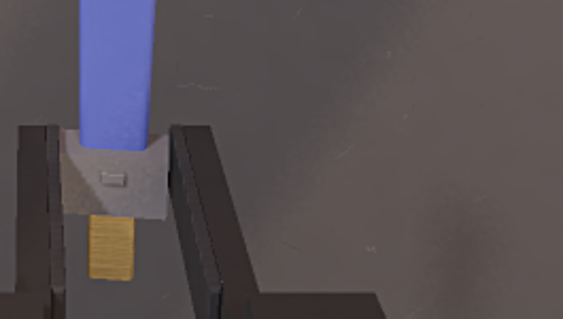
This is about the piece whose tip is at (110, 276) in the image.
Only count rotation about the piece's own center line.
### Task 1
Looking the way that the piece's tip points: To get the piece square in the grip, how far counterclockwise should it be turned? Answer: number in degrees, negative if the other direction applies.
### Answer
6
